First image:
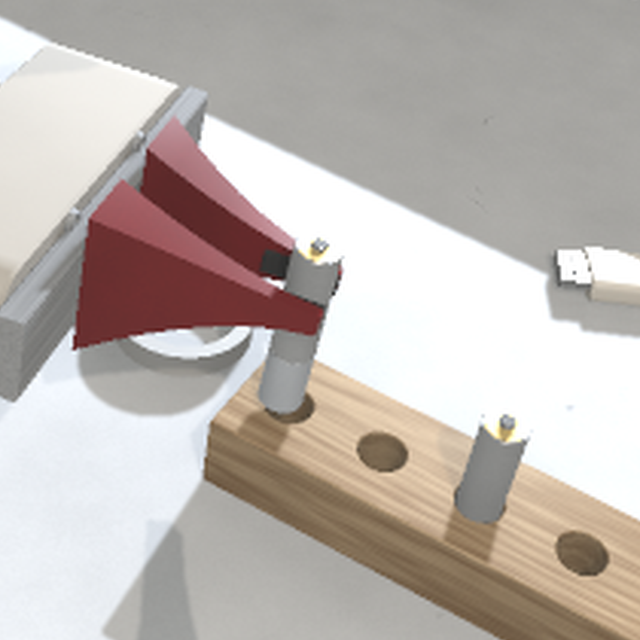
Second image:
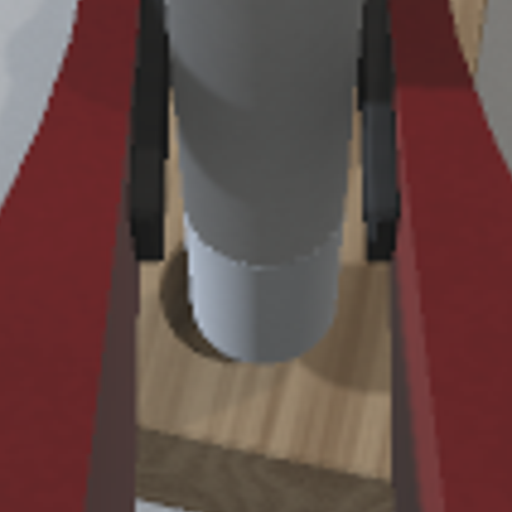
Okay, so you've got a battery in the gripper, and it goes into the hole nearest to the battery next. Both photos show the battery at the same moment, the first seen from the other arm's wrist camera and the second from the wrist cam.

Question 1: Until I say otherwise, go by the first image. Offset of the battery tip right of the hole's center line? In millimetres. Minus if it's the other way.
-2.4
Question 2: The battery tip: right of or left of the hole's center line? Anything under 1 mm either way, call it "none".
left
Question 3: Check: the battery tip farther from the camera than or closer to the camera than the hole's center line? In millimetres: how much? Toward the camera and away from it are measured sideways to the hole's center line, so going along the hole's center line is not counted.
1.2 mm closer
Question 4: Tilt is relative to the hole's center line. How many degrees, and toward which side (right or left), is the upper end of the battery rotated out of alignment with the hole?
3.2° to the right
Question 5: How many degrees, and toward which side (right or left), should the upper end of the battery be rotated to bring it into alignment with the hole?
3.2° to the left
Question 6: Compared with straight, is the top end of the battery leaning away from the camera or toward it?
Away
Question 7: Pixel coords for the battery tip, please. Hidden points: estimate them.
[280, 397]
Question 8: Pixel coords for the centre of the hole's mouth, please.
[289, 404]
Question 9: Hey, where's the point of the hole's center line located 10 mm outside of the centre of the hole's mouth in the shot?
[295, 374]
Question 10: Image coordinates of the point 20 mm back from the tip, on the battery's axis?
[297, 332]
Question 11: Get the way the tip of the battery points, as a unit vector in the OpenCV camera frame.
[-0.22, 0.79, 0.58]
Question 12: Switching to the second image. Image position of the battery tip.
[264, 301]
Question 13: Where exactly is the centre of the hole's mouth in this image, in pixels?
[240, 290]
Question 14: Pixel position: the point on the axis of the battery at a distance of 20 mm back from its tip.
[264, 156]
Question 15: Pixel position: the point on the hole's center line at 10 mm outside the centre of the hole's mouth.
[247, 231]
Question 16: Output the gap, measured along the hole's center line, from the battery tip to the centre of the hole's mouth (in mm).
2.9
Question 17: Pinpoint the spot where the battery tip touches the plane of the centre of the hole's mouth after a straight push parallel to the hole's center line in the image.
[262, 316]
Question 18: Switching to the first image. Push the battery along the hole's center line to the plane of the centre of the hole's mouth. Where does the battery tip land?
[278, 406]
